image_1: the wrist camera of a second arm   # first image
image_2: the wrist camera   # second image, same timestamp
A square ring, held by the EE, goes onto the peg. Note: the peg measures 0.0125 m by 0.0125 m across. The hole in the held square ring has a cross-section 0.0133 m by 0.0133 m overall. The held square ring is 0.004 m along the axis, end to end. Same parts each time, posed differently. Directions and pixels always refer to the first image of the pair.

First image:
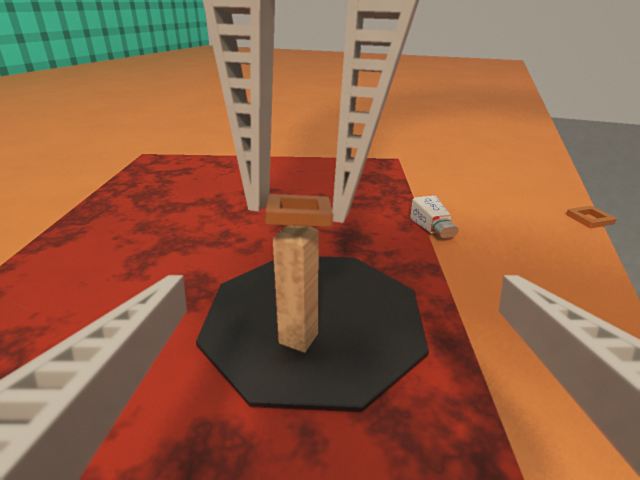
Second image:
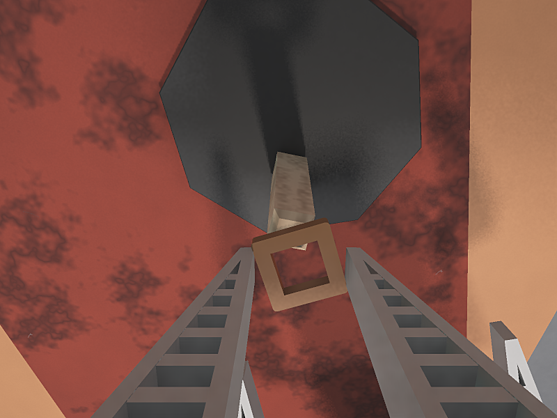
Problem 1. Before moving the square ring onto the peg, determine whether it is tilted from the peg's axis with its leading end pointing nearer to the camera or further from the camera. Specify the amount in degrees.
9.1 deg nearer
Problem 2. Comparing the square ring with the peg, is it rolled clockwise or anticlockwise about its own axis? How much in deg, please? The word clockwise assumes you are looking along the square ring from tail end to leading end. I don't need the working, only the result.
28.6 deg anticlockwise
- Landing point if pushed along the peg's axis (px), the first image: (299, 236)

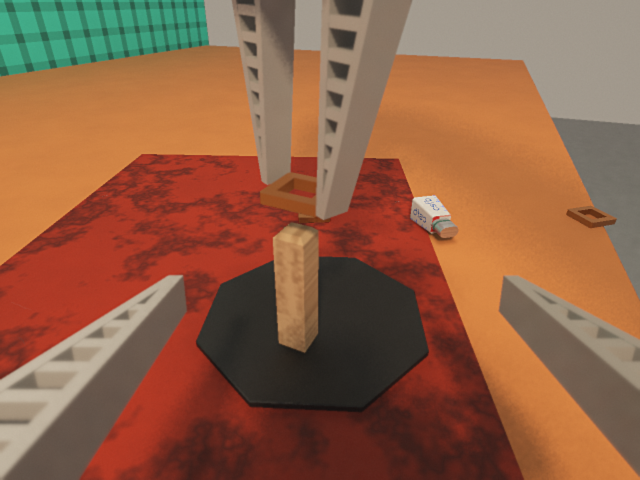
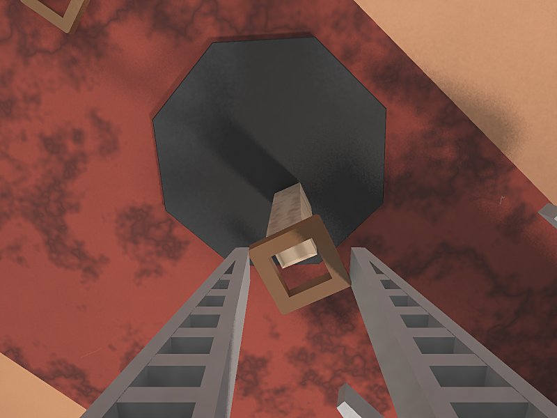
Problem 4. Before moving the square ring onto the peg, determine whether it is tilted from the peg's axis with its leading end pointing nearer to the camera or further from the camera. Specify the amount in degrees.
0.1 deg nearer
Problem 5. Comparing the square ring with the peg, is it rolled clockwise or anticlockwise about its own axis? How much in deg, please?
1.4 deg anticlockwise
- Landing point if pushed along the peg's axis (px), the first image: (302, 230)

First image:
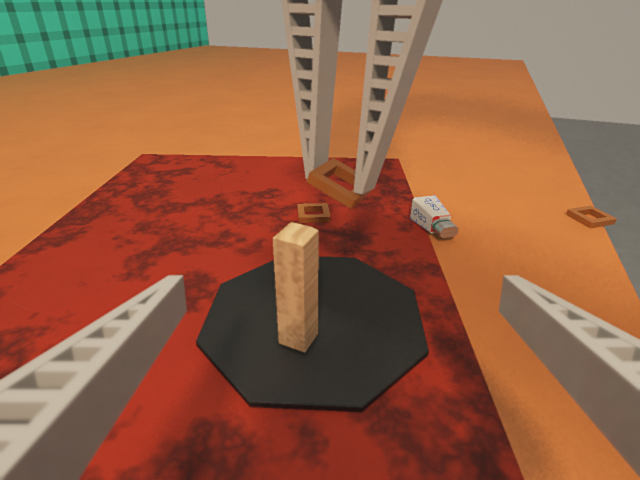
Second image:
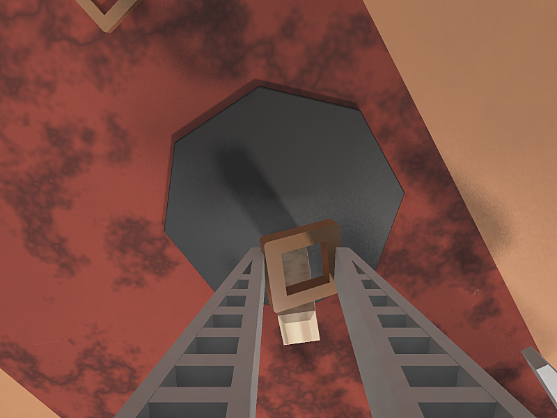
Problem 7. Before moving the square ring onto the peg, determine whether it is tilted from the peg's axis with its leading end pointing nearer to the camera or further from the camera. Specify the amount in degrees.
8.5 deg further
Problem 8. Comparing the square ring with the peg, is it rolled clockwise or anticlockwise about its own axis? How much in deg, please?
3.1 deg clockwise
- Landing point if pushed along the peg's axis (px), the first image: (339, 200)

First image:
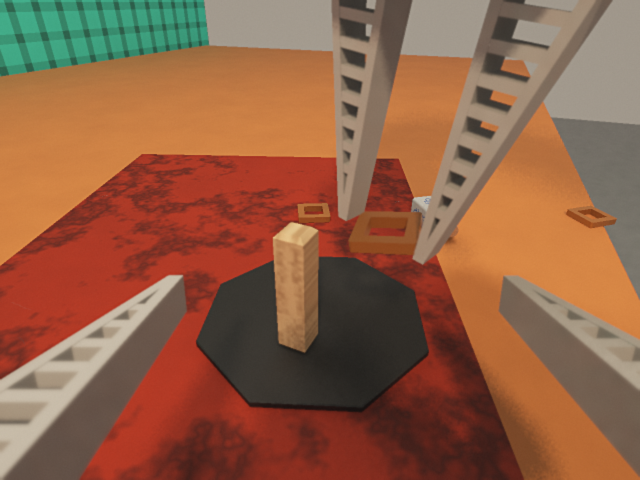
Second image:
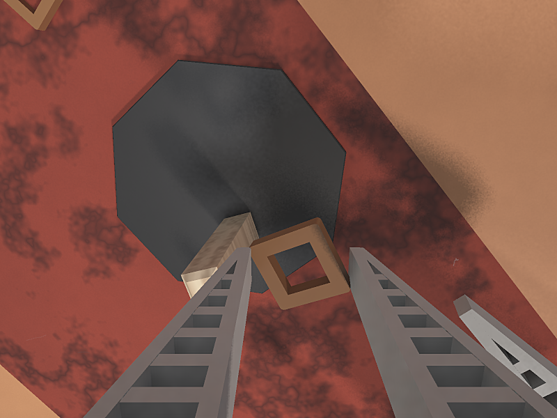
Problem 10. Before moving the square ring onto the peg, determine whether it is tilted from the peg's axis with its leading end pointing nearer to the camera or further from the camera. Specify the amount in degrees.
0.5 deg nearer
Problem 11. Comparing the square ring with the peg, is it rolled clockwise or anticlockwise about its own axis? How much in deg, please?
9.2 deg anticlockwise
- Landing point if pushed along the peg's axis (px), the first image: (386, 244)
